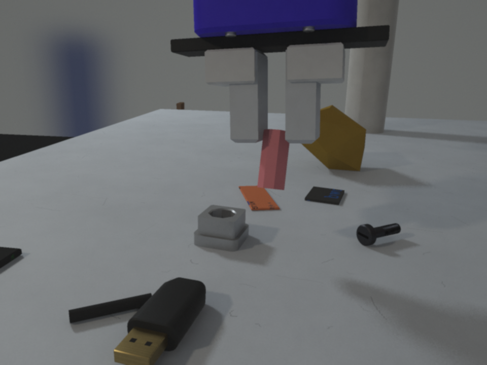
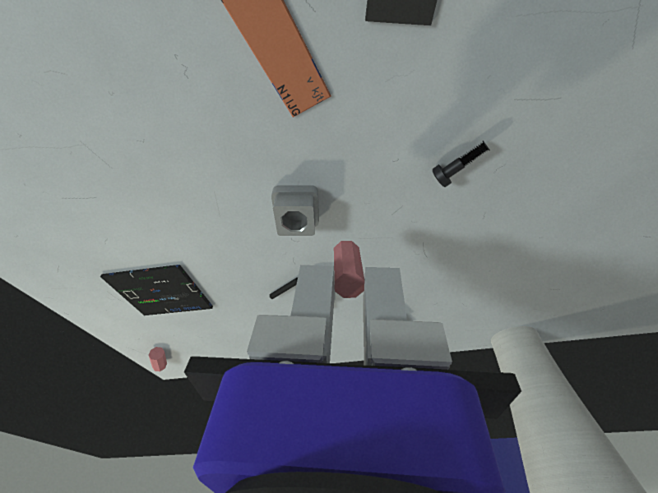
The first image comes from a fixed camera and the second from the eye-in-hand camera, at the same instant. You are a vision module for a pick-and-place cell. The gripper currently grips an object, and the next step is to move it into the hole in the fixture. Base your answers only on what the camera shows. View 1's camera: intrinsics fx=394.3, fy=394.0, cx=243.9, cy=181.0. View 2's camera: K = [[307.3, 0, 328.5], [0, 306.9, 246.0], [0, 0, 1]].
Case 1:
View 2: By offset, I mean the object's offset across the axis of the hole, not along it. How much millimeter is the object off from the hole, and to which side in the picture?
26.8 mm to the right
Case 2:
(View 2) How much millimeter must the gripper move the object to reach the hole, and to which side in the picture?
26.8 mm to the left
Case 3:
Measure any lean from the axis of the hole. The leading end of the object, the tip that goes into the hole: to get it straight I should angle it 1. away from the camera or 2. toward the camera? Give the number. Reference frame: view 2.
2
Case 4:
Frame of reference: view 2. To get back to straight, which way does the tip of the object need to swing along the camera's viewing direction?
Toward the camera
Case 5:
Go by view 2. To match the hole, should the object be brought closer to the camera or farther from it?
Closer
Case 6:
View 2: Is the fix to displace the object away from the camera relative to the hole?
No
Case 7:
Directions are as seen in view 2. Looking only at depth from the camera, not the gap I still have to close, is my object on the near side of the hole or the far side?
It's on the far side.
